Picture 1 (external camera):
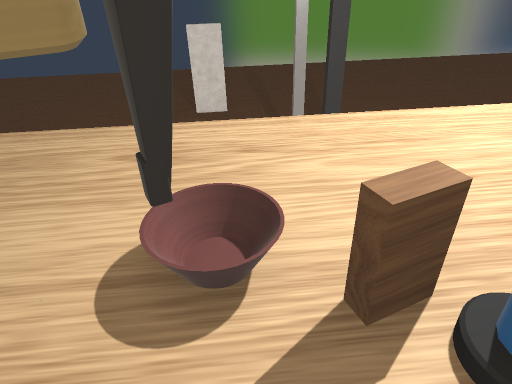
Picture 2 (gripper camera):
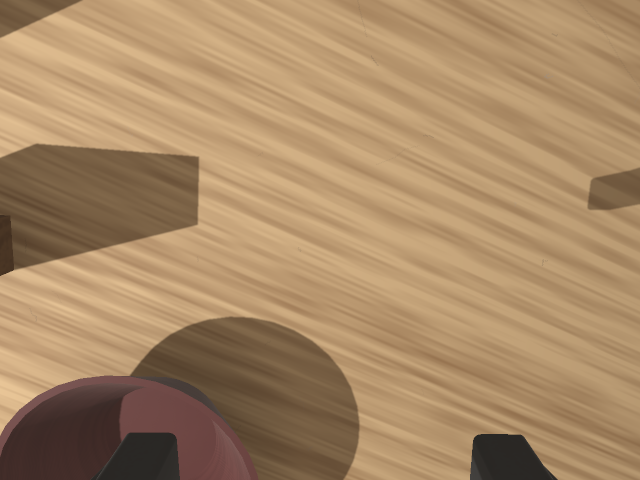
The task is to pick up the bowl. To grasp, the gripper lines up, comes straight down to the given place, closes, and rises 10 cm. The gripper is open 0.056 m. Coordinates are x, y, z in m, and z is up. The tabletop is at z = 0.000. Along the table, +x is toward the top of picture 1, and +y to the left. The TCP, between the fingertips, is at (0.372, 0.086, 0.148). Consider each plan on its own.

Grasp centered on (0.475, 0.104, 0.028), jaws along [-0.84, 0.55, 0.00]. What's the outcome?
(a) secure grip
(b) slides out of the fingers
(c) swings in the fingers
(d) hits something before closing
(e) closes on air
c

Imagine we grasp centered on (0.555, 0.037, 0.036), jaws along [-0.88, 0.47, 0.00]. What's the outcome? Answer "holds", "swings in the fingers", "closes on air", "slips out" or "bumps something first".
swings in the fingers

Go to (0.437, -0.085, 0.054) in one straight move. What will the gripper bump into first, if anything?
The tall block

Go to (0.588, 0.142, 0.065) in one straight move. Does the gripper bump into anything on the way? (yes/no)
no

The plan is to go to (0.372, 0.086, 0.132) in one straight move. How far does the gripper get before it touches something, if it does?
All the way

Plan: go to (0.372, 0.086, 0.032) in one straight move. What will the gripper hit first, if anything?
Nothing
